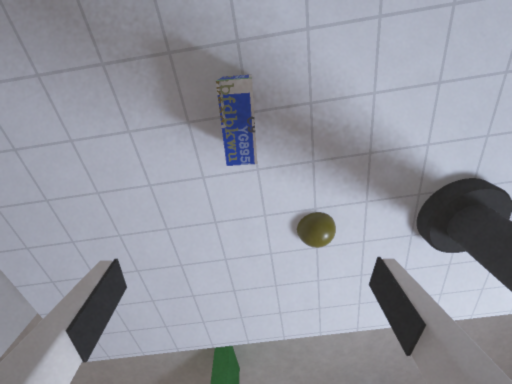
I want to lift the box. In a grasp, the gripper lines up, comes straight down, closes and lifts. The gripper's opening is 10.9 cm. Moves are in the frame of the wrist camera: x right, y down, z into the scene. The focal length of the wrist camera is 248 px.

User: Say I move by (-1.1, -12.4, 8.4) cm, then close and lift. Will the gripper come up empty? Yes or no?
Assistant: No
